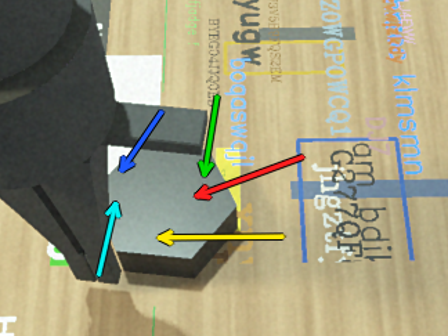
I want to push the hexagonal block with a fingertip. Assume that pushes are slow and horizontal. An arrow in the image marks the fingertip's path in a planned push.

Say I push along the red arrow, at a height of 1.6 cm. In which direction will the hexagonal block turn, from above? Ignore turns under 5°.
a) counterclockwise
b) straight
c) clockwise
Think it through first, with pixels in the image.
The push goes from [302, 157] to [197, 195].
In the image, it goes mostly left.
The center of mass is at [166, 210]. Projected to the push's height, it's at [165, 206].
The push's line passes through the center of mass.
Pushing left, through the center of mass, slides it with almost no turn.
Answer: b
